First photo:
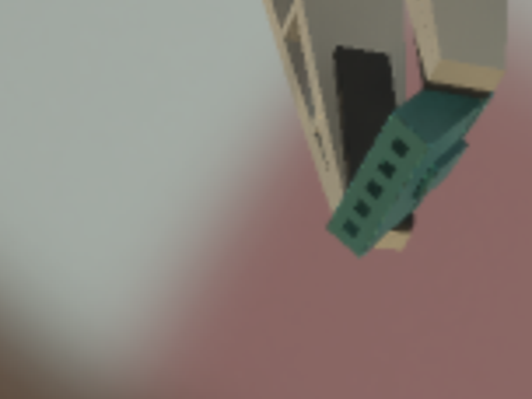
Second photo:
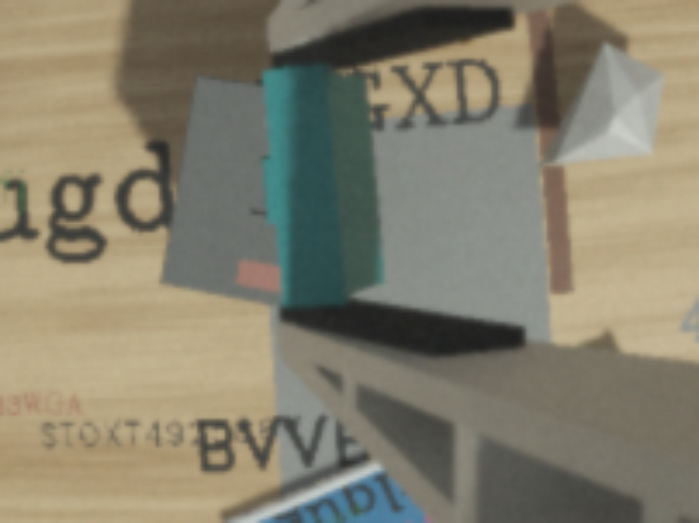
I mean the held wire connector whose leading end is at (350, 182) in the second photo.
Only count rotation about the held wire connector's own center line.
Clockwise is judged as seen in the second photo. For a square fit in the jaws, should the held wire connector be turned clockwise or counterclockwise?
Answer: clockwise

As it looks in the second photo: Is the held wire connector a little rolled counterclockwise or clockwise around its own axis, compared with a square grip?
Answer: counterclockwise

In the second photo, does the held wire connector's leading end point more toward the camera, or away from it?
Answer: away

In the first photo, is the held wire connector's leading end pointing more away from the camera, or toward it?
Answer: toward
